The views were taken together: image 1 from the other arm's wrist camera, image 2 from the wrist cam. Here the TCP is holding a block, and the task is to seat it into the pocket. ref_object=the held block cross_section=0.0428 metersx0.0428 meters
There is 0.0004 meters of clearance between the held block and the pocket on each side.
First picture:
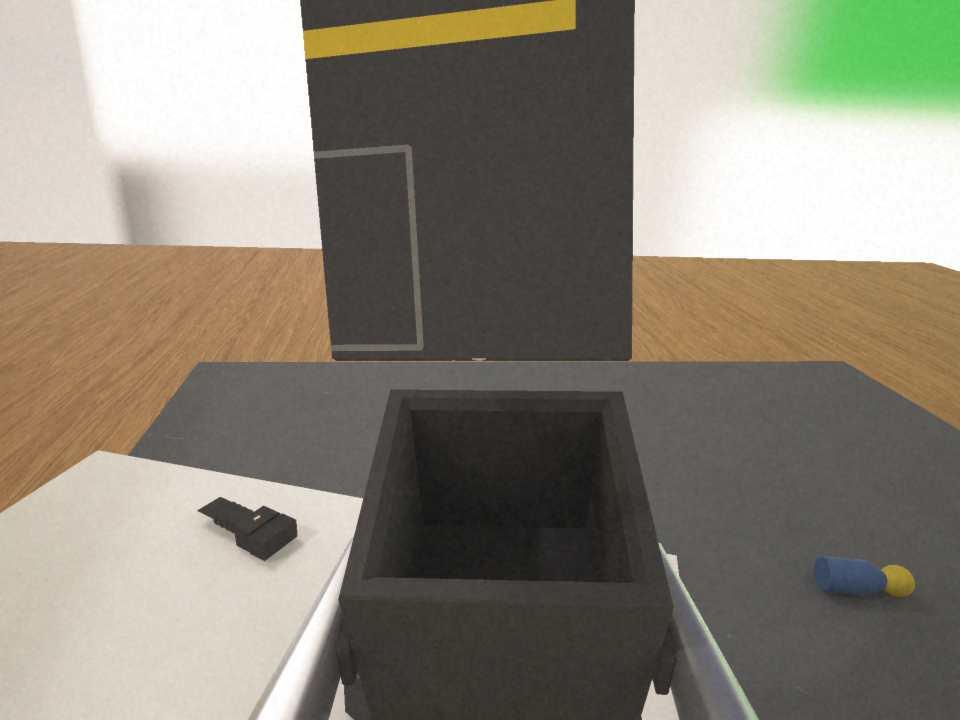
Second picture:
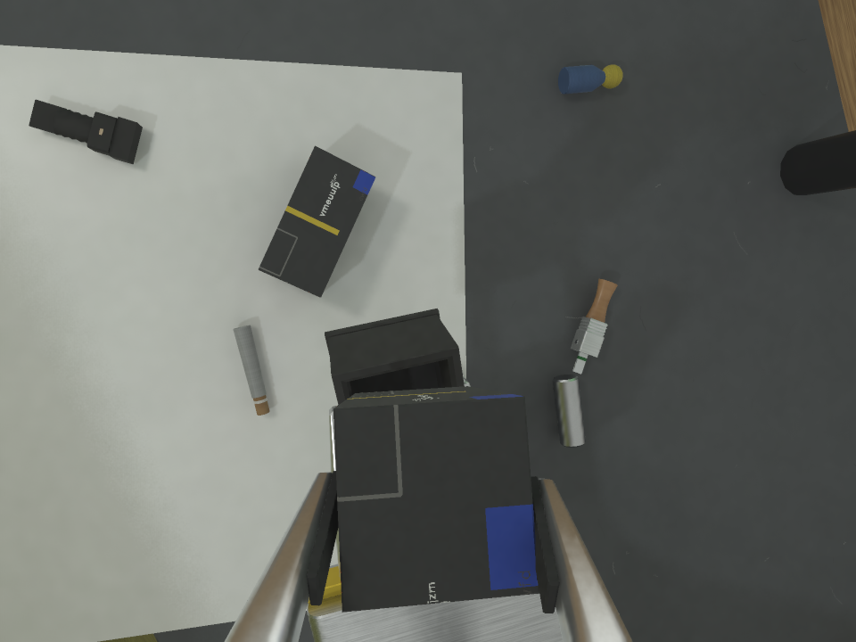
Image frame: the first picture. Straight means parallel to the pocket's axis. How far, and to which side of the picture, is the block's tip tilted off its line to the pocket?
2.1° to the right

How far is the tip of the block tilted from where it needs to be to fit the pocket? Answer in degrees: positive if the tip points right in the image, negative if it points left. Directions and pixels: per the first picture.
+2.1°

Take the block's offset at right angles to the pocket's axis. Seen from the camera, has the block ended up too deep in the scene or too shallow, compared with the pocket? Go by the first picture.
Too deep

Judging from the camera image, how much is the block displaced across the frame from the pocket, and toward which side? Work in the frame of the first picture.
0.9 mm toward the left

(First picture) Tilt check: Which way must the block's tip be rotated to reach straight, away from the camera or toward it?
The tip must be rotated 25.1° away from the camera.

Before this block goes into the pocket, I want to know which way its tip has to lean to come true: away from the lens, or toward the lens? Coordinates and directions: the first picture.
Away from the lens
